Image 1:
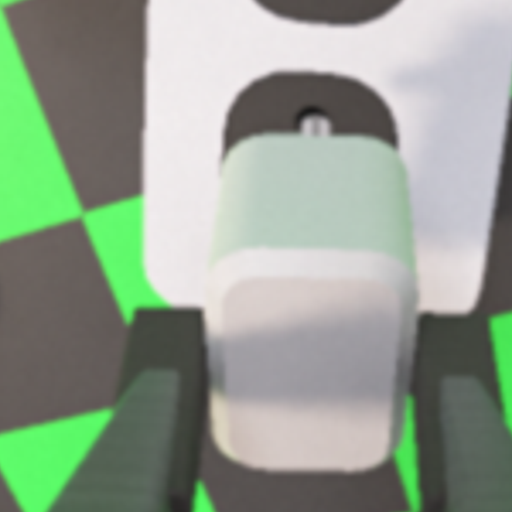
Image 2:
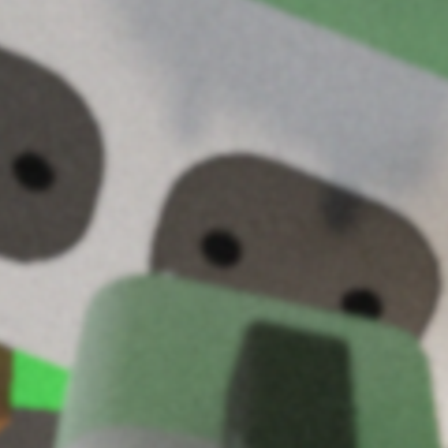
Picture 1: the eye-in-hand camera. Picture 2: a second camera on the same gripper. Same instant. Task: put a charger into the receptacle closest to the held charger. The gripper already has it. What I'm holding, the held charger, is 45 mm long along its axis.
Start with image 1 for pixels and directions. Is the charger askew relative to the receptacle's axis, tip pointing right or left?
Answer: Left

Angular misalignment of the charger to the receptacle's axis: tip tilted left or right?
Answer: Left

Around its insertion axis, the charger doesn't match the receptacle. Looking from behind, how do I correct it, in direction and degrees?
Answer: Clockwise by 2.9°

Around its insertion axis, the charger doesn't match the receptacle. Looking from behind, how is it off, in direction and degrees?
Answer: Counter-clockwise by 2.9°

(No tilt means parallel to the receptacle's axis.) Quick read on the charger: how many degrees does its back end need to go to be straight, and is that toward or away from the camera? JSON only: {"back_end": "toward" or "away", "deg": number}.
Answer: {"back_end": "toward", "deg": 12.5}

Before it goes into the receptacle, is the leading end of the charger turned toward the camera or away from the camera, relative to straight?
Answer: toward

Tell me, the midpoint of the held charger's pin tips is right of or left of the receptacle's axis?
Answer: Right

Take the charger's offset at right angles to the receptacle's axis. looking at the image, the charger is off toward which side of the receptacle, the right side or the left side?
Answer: the right side

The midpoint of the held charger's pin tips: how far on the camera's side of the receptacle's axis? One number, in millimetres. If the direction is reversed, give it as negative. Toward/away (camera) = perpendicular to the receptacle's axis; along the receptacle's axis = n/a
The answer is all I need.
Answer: 3.8
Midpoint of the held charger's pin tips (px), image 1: (314, 179)
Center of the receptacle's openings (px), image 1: (307, 175)
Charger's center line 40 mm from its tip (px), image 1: (310, 354)
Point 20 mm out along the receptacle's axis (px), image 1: (300, 222)
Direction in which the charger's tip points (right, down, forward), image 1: [-0.01, -0.65, 0.76]
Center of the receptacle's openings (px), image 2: (291, 277)
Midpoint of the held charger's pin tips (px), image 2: (247, 303)
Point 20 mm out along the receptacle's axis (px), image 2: (254, 367)
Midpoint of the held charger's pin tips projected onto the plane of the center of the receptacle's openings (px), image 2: (268, 257)
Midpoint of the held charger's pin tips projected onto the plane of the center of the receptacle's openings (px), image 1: (317, 156)
